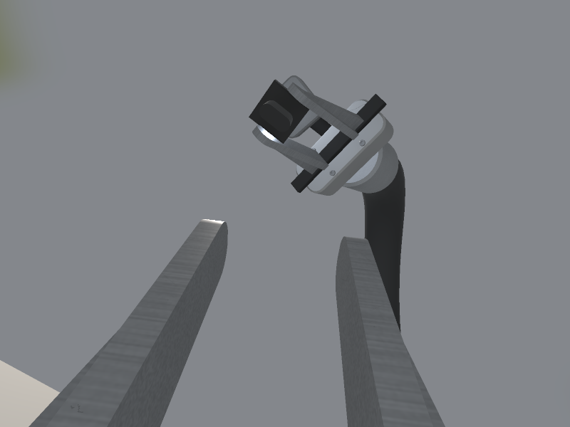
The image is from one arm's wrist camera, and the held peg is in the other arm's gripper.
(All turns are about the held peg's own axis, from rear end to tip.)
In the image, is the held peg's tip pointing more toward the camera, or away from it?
Toward
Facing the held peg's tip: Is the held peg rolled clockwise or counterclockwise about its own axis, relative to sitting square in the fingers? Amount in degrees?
4° counterclockwise
